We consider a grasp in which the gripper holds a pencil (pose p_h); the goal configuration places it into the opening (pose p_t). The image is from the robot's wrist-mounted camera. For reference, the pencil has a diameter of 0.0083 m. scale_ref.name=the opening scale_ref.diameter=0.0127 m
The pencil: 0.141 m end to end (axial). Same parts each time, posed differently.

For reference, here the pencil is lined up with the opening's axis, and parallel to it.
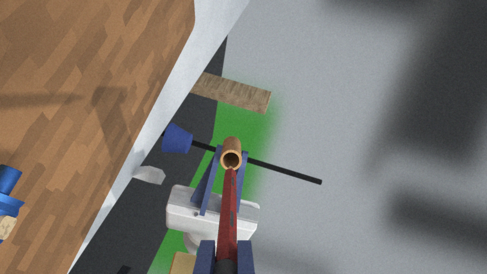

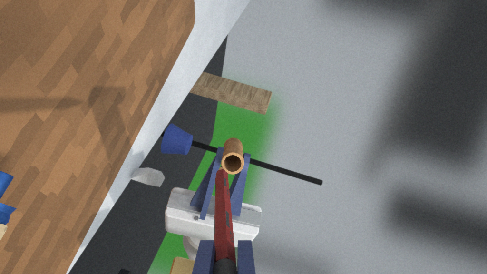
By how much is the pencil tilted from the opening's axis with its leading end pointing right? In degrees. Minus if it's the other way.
-3

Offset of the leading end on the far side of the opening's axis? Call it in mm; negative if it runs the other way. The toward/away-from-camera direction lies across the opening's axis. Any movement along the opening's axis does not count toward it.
2
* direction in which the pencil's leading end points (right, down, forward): [-0.07, -0.19, 0.98]

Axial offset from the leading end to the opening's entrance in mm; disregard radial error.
Hard to tell at this size: probably 0 to 15 mm. A closer look would help.

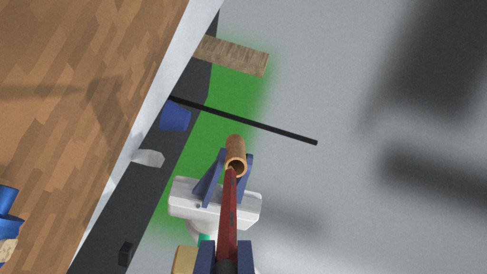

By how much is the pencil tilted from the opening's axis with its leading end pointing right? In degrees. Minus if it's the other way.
1

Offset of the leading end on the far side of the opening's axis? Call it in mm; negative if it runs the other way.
-3
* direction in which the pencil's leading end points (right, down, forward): [-0.02, -0.19, 0.98]
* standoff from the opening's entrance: 4 mm

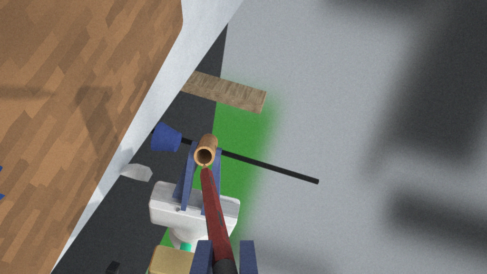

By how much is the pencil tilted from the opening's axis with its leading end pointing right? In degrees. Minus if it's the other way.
-8

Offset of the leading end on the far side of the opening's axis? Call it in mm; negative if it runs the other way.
-2
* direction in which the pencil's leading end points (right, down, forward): [-0.17, -0.20, 0.97]

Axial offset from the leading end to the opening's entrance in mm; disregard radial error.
Hard to tell at this size: probably 14 to 41 mm. A closer look would help.

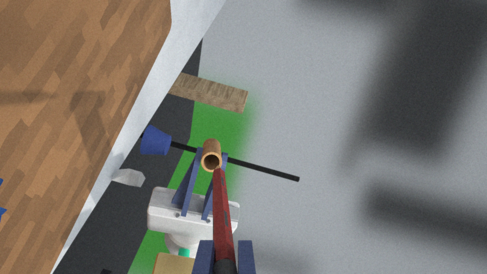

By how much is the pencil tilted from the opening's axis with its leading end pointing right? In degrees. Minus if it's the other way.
0

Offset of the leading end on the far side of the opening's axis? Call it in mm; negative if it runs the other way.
-4
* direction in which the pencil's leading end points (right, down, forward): [-0.09, -0.20, 0.98]

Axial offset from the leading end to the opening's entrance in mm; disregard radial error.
Hard to tell at this size: probably 9 to 36 mm. A closer look would help.

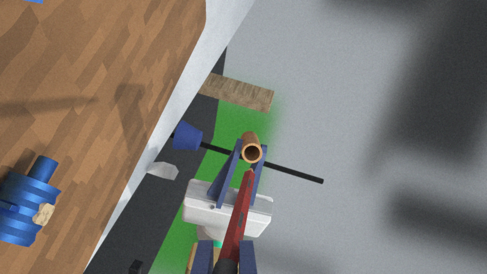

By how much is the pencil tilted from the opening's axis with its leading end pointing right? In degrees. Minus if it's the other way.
7

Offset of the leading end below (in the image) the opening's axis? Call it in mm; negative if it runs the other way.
4
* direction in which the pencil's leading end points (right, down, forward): [0.09, -0.18, 0.98]

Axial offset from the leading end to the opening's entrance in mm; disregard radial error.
Hard to tell from nearly end-on: probably 12 to 40 mm. A side view would help.

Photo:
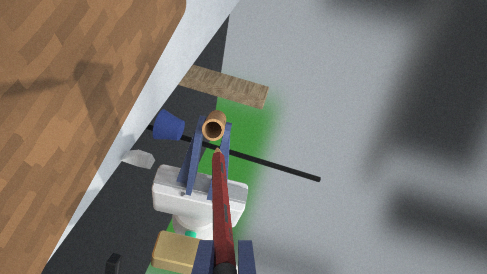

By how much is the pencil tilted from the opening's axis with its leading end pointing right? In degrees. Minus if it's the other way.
-4

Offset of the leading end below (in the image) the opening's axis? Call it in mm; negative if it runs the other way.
10
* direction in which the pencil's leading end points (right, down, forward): [-0.09, -0.31, 0.95]

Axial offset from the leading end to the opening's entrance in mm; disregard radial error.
Hard to tell from nearly end-on: probably 0 to 24 mm. A side view would help.

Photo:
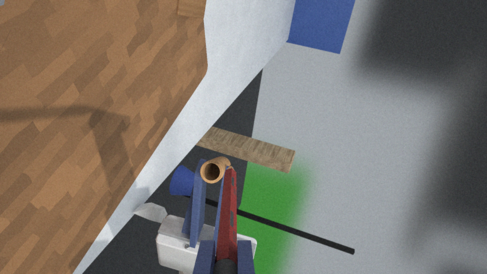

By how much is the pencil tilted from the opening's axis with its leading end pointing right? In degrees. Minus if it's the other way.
-5

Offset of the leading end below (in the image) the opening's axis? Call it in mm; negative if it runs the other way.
-5
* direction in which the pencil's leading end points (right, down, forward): [-0.02, -0.19, 0.98]

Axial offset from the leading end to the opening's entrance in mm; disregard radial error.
Hard to tell from nearly end-on: probably 0 to 12 mm. A side view would help.
